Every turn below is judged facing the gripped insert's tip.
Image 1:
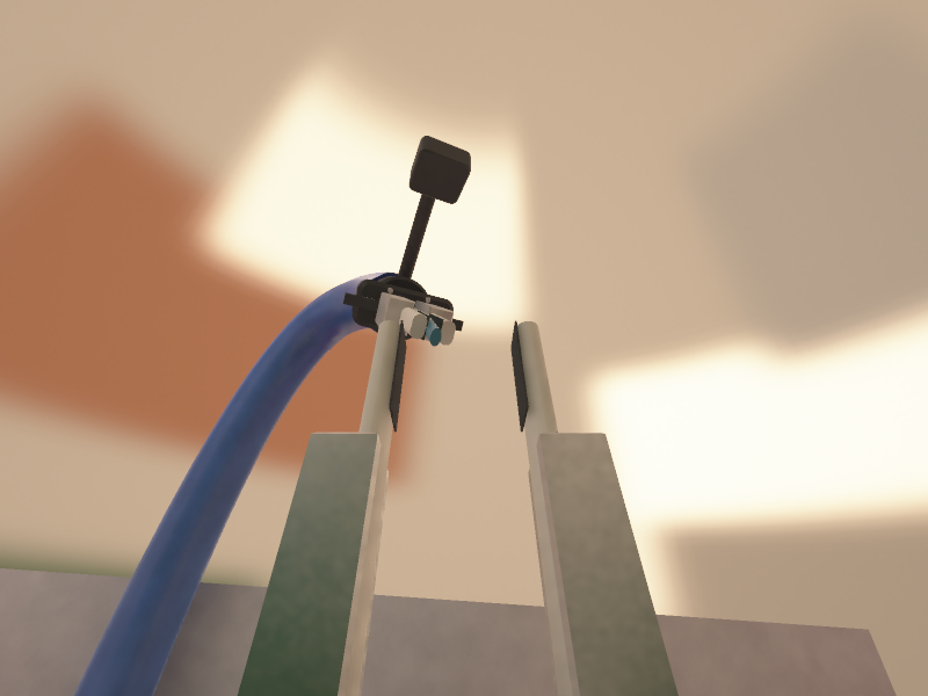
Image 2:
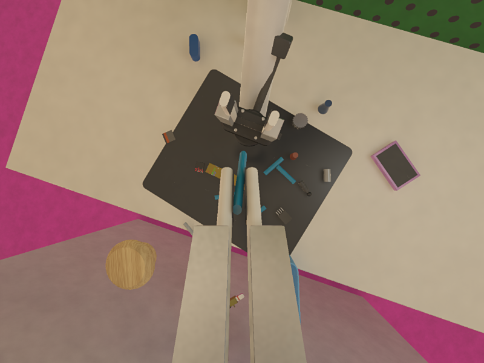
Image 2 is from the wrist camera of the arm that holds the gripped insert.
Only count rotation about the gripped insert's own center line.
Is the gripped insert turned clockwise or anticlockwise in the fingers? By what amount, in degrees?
anticlockwise, 2°
